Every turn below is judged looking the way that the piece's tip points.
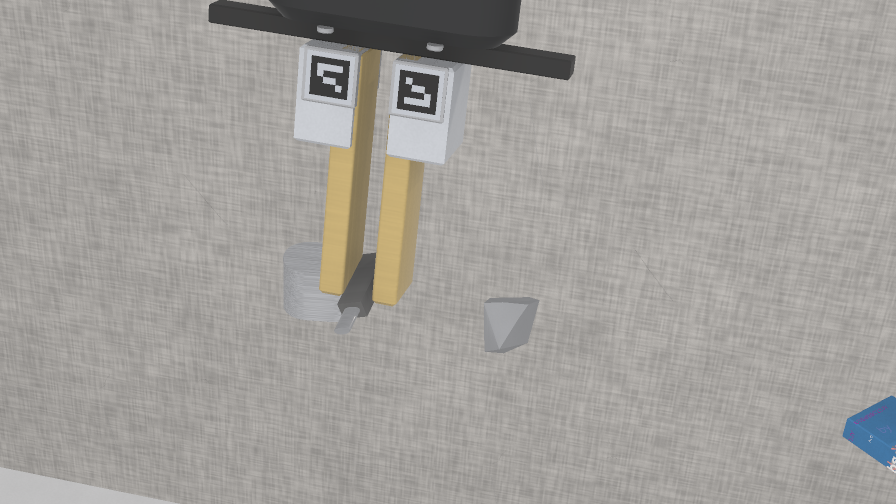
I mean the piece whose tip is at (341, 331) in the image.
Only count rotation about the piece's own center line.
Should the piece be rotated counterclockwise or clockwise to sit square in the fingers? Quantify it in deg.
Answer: counterclockwise, 21°
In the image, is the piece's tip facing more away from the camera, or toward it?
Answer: toward
